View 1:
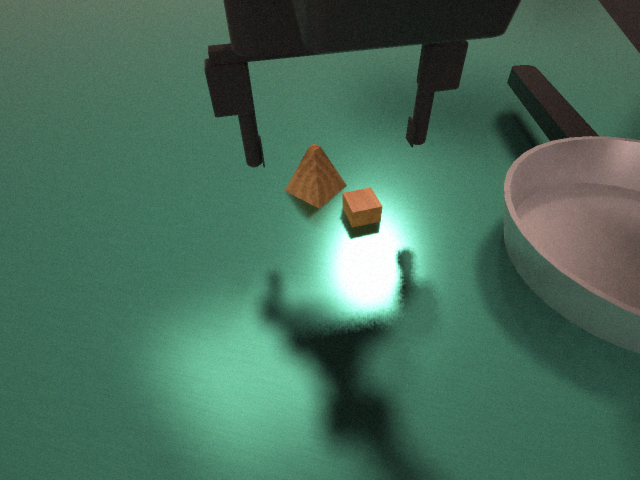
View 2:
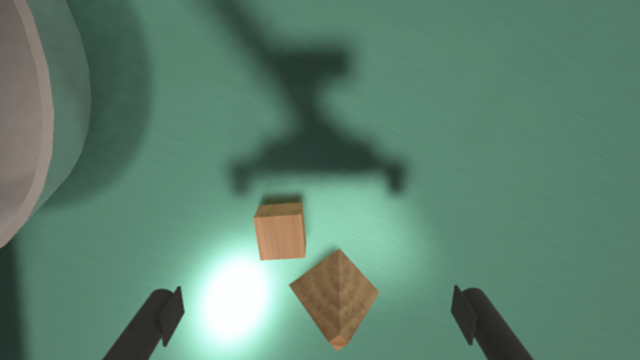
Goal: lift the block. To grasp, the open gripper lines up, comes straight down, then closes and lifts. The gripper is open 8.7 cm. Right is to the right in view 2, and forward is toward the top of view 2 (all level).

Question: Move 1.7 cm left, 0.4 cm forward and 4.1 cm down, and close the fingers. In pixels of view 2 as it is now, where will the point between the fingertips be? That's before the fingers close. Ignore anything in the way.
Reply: (279, 229)

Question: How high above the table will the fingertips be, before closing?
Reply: 0.9 cm

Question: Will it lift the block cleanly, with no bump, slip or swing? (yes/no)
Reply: yes

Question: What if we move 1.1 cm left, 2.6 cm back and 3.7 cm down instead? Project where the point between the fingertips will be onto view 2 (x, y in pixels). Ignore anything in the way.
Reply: (293, 292)

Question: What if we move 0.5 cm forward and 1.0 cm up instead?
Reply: (318, 306)

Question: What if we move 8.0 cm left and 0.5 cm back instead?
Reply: (74, 313)
